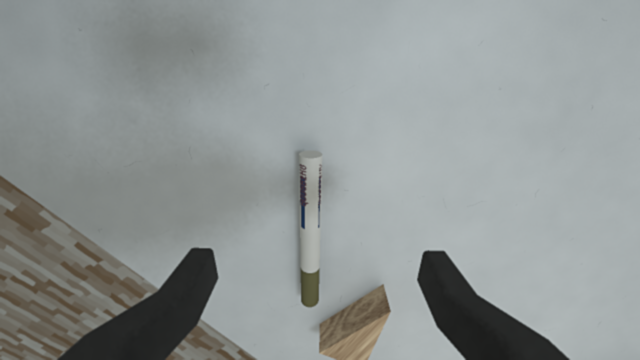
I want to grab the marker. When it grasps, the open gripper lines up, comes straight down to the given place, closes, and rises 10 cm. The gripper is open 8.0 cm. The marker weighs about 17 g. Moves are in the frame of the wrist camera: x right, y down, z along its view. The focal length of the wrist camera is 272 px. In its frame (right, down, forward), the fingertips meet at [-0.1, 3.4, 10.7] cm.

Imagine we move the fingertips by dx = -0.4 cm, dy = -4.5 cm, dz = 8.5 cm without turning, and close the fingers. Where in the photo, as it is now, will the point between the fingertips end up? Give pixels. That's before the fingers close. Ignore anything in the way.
[312, 163]

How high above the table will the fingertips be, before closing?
0.6 cm

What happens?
It's held firmly, and lifts cleanly.
